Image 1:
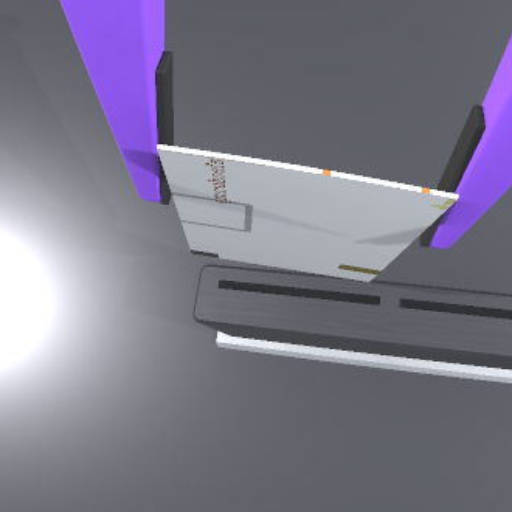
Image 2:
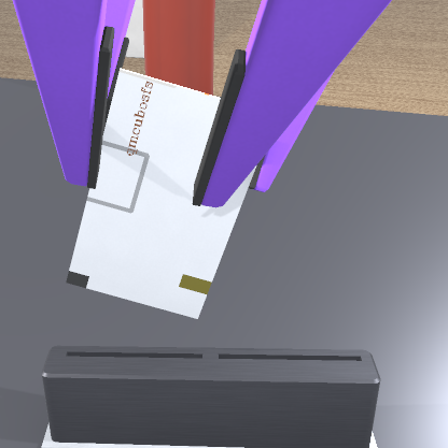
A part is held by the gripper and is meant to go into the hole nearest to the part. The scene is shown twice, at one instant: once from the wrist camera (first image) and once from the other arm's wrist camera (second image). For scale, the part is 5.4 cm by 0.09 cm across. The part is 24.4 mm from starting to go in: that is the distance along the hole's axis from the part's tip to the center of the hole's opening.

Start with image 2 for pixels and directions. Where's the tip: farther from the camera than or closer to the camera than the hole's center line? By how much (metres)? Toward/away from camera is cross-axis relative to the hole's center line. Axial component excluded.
Farther, 0.003 m
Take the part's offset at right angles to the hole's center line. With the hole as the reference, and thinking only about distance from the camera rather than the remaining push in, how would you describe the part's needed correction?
Closer to the camera
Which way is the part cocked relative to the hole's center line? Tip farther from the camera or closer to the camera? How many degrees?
Farther, 2 deg
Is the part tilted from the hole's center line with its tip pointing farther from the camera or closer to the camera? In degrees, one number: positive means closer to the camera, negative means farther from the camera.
-2
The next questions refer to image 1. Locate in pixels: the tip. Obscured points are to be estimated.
[281, 266]
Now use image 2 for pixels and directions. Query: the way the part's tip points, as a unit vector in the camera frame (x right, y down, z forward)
[-0.26, 0.83, 0.49]
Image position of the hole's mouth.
[133, 355]
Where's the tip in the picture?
[132, 300]
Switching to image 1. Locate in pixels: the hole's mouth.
[296, 292]
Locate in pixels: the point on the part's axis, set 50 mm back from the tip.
[293, 223]
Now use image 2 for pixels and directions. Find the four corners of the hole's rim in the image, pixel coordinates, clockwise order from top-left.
[66, 351], [202, 353], [202, 358], [65, 356]
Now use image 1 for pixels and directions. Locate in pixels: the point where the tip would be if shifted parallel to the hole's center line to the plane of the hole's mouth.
[299, 283]
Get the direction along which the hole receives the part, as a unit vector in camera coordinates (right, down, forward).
[0.24, 0.19, 0.95]
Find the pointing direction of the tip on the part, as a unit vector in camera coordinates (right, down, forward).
[-0.07, 0.15, 0.99]
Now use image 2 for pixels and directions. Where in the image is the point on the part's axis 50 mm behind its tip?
[167, 188]
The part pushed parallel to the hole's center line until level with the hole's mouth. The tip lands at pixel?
[135, 350]
